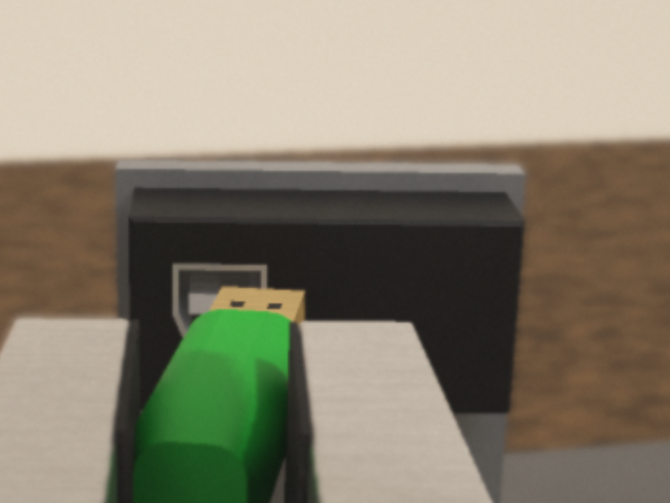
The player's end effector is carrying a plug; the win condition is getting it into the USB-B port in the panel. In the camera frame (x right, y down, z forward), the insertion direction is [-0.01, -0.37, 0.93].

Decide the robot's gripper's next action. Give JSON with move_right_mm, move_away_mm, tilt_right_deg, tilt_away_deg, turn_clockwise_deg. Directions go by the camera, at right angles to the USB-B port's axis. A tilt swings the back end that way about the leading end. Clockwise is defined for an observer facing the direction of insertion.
{"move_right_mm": -4.3, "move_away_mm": 2.6, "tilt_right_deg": 9, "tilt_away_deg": 0, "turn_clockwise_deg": 0}
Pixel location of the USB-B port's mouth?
[219, 306]
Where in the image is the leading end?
[262, 324]
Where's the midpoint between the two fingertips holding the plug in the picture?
[213, 426]
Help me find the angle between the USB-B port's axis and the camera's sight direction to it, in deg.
17°
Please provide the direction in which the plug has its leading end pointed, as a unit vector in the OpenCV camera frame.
[0.14, -0.36, 0.92]
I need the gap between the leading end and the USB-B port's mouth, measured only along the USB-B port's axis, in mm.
15 mm
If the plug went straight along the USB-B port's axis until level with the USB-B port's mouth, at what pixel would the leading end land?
[259, 281]
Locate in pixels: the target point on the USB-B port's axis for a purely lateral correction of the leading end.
[219, 351]
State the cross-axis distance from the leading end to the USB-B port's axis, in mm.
5 mm
